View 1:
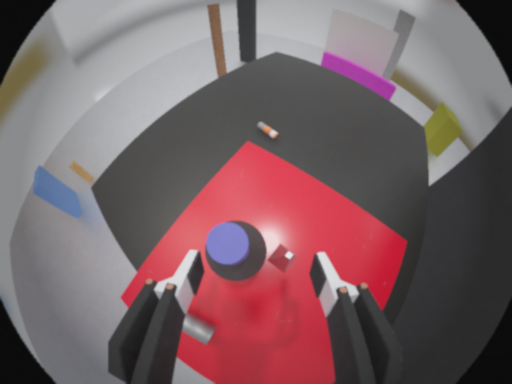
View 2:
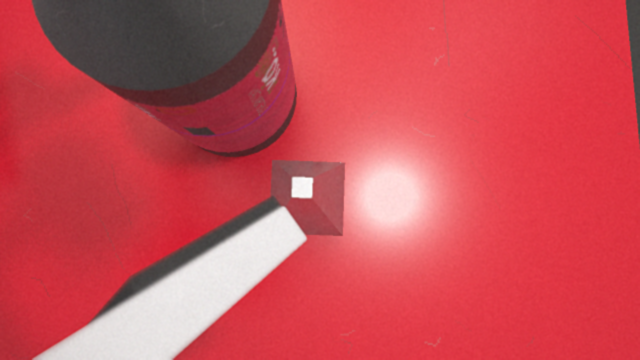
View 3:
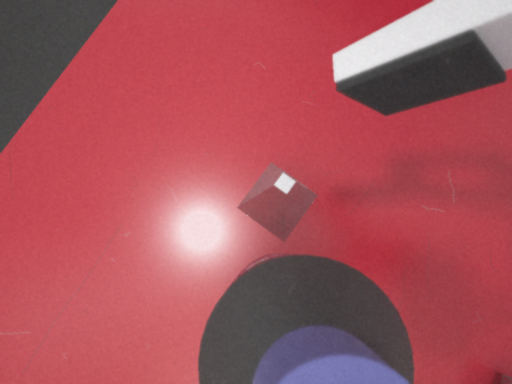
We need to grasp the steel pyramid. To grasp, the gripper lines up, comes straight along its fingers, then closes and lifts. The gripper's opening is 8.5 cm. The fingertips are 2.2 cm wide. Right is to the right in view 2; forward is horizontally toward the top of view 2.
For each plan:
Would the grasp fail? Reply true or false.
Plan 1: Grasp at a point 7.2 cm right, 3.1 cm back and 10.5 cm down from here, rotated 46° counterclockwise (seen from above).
true
